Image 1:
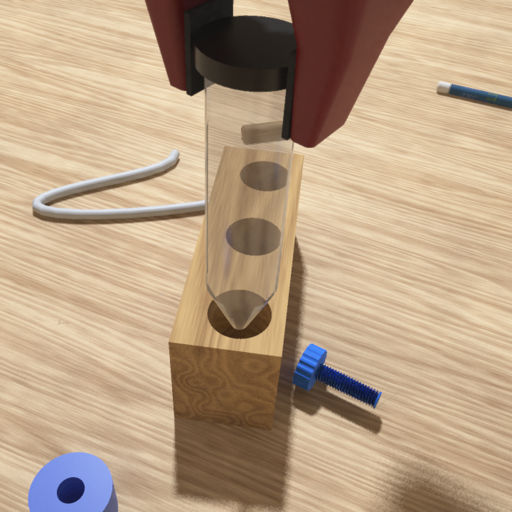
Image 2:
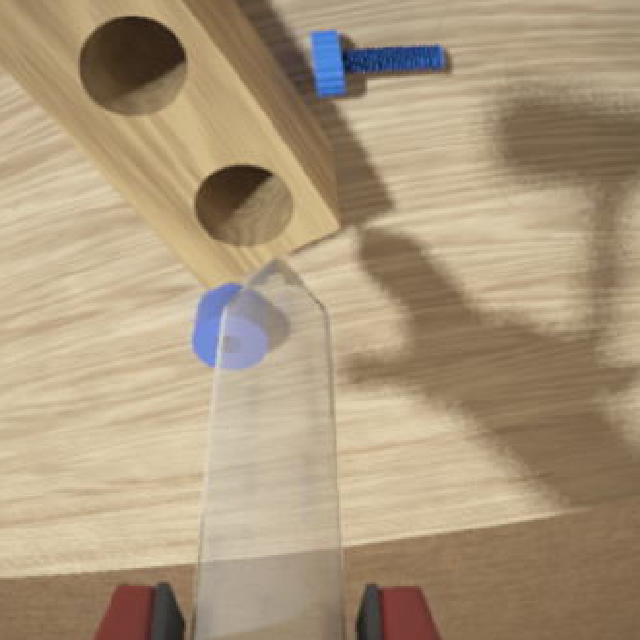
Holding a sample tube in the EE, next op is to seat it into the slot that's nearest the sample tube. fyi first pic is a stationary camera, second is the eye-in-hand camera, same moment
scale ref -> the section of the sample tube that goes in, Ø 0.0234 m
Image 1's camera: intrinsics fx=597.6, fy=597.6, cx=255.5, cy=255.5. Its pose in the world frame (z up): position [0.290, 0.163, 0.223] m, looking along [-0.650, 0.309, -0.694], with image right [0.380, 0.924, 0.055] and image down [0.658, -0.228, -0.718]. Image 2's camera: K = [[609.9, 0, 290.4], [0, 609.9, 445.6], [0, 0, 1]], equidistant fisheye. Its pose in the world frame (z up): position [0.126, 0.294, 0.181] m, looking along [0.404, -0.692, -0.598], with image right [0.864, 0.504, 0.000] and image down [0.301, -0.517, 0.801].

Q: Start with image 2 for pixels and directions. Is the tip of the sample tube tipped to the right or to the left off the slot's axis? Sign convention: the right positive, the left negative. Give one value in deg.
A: 0
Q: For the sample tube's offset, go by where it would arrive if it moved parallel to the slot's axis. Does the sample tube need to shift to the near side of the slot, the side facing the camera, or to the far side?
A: near
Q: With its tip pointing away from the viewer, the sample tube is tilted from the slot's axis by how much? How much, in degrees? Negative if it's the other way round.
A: 0
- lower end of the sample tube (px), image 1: [239, 323]
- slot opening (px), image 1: [239, 313]
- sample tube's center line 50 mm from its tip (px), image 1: [245, 212]
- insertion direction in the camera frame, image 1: [-0.05, 0.72, 0.69]
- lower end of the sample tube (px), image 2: [276, 268]
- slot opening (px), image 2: [243, 207]
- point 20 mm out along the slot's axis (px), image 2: [238, 253]
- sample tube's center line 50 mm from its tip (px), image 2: [272, 431]
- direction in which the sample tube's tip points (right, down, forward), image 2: [0.00, -0.80, 0.60]
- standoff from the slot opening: 11 mm
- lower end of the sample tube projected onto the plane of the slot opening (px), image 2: [277, 243]
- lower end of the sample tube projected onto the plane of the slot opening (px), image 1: [238, 342]
